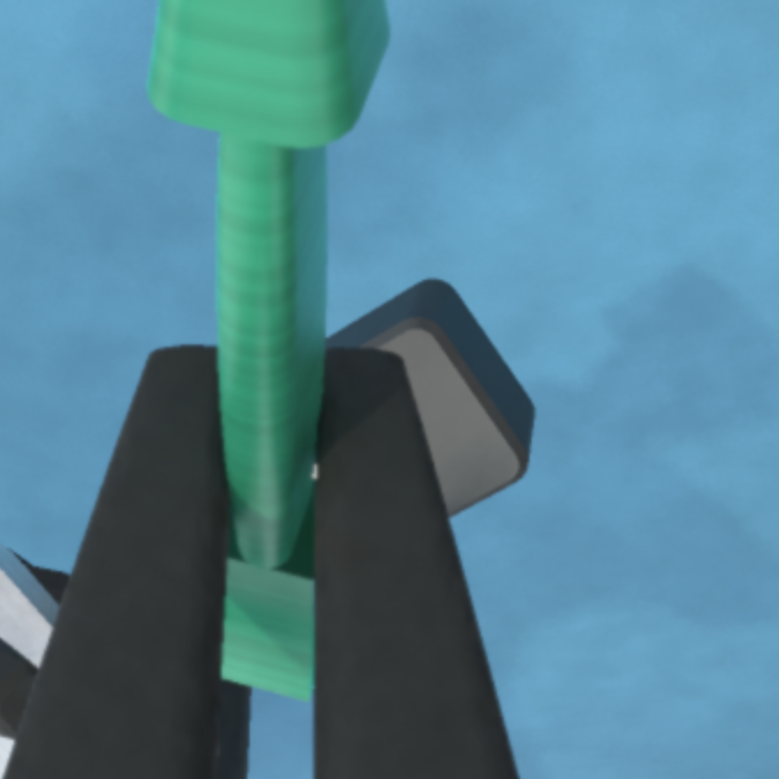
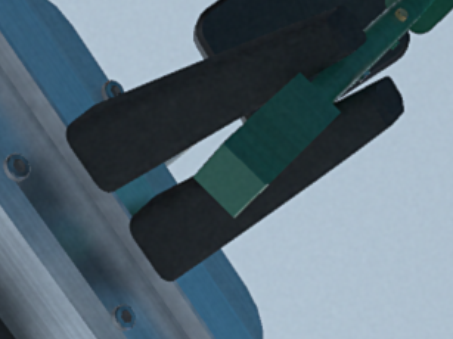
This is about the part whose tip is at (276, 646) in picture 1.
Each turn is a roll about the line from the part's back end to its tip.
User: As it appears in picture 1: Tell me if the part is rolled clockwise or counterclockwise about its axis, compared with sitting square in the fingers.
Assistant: clockwise
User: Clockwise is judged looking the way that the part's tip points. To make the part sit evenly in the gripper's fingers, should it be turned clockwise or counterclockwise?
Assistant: counterclockwise
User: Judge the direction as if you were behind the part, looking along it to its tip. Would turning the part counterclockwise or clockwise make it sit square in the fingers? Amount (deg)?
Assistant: counterclockwise, 16 degrees
